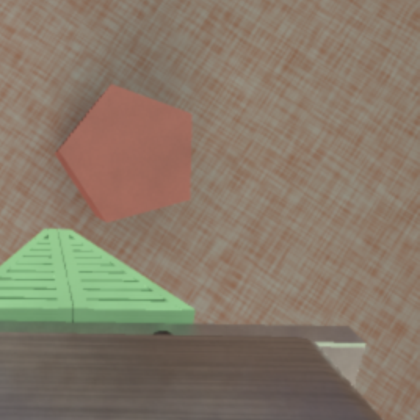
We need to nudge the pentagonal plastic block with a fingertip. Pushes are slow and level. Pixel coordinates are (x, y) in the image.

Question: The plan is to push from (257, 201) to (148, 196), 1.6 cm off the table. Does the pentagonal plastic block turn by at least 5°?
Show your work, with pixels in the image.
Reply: In the image, it goes mostly left.
The center of mass is at (124, 155).
The push's line passes below the center of mass.
Pushing left, below the center of mass, turns it clockwise.
Answer: Yes.
